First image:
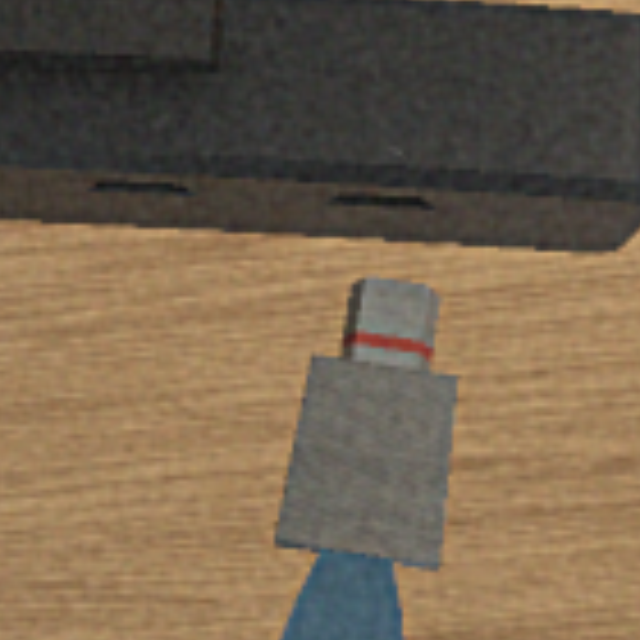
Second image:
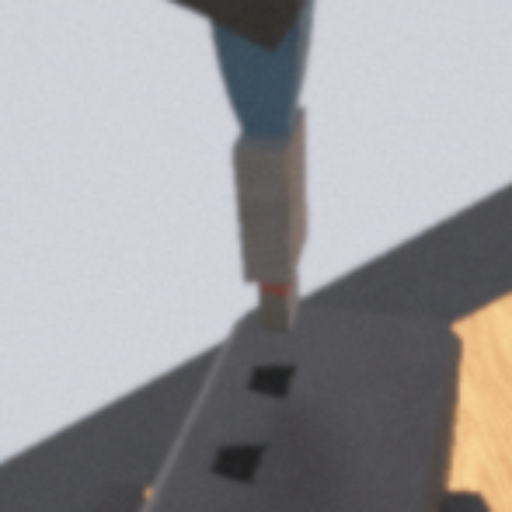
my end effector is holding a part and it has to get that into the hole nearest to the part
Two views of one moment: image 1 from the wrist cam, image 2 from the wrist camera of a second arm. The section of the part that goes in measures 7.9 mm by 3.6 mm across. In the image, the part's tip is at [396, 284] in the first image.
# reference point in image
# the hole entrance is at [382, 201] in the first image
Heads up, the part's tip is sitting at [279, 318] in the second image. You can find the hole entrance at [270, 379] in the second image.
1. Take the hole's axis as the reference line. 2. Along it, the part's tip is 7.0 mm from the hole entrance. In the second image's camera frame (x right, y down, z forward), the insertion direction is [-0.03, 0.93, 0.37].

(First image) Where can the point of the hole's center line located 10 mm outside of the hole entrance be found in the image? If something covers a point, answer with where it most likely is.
[375, 316]
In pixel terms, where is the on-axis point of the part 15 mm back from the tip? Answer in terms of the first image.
[371, 457]
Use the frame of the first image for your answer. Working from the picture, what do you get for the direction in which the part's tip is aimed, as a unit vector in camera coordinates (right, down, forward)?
[0.15, -0.98, 0.13]
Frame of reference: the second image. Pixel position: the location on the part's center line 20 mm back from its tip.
[271, 156]
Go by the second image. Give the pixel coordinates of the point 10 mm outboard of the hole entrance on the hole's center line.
[272, 299]
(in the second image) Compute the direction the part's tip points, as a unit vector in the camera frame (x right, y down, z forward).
[0.04, 0.90, 0.44]
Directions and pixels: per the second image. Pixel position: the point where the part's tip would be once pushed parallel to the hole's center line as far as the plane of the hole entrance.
[277, 373]
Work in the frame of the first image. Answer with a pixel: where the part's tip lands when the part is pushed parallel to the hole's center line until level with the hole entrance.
[401, 203]
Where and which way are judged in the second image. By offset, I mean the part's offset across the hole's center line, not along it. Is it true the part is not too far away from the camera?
No
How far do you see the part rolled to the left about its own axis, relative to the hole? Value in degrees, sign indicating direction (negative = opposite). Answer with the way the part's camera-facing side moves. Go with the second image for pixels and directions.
0
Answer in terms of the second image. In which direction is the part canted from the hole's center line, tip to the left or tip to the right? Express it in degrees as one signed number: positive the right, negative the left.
4
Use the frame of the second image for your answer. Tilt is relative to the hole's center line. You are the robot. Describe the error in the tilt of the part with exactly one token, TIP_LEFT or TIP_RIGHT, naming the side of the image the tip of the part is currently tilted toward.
TIP_RIGHT
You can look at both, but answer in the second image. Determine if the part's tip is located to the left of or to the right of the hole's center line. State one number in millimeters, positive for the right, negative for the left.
0.8
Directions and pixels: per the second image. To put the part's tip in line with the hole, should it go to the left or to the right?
left
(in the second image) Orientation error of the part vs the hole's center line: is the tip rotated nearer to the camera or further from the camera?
further
